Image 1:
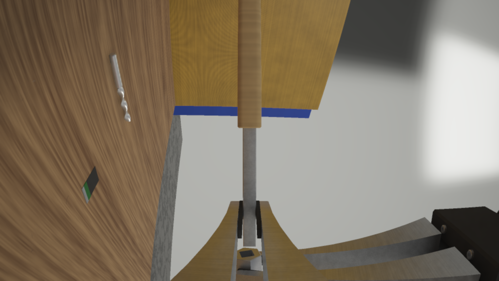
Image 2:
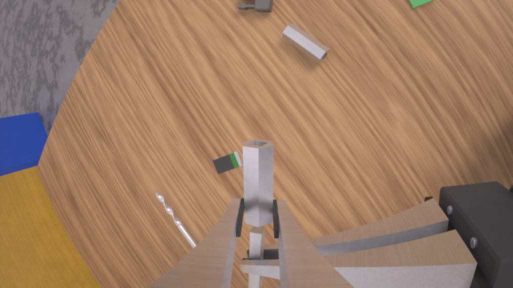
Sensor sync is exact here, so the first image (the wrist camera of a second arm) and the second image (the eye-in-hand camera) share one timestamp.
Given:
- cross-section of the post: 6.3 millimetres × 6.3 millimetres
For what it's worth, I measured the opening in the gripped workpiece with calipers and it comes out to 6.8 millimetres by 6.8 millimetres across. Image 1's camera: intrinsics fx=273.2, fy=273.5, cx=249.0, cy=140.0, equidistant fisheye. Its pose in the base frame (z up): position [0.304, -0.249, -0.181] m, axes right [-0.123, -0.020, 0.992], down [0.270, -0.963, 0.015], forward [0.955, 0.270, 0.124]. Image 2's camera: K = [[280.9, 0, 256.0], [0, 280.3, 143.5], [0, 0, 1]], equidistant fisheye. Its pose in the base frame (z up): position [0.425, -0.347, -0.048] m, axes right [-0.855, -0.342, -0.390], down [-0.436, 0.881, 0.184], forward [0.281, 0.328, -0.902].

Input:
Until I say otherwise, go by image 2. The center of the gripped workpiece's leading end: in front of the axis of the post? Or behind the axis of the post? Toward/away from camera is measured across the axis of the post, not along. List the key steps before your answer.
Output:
Image 2: leading end at [258, 219], post at [257, 230]
Image 1: leading end at [246, 253], post at [249, 244]
Let g be the gap along the axis, d the offset away from image 2's camera, and s the offset to the right in image 2
s ≈ 0.4 mm
In image 2 it looks 5.5 mm out along the axis: 0.85 g + 0.52 d = 5.5
In image 1 it looks -1.4 mm across the axis (right is positive): -0.97 d - 0.25 s = -1.4
Solving: g = 5.7 mm, d = 1.3 mm
Answer: behind

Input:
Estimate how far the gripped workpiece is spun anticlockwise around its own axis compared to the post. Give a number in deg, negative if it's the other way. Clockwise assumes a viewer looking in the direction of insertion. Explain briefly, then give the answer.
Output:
Across its leading end, its midline runs from [246, 215] to [271, 222]
Matched to the post, that would run from [244, 217] to [272, 221]
So it's rolled about 13° clockwise
Answer: -13

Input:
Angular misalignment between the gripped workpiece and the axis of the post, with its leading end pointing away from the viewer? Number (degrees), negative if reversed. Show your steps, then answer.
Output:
Leading end at [258, 219]
30 mm back along its center line: [258, 163]
If it were straight, that would be at [260, 162]
The difference has a component of 0.8 px toward the viewer
At about 0.65 px/mm, that's 0.8 / 0.65 = 1.2 mm
Its back end leans asin(1.2 / 30) = 2° that way, so its leading end points away from the viewer
Answer: 2

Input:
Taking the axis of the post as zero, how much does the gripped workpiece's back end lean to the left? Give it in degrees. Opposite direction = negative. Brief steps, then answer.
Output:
Leading end at [258, 219]
30 mm back along its center line: [258, 163]
If it were straight, that would be at [260, 162]
The difference has a component of 2.6 px to the left
At about 2.17 px/mm, that's 2.6 / 2.17 = 1.2 mm
Its back end leans asin(1.2 / 30) = 2° that way, so its leading end points to the right
Answer: 2
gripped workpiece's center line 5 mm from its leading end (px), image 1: [247, 261]
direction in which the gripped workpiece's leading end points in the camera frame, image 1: [-0.05, -0.99, -0.09]
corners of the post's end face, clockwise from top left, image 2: [253, 226], [265, 228], [261, 234], [249, 232]
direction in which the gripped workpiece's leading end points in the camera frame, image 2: [0.01, 0.96, 0.28]
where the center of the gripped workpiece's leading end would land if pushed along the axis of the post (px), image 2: [258, 228]
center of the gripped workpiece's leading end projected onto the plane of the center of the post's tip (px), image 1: [246, 244]

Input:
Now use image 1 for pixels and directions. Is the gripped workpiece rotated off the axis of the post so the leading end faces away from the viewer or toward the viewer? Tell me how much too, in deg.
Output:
2° toward
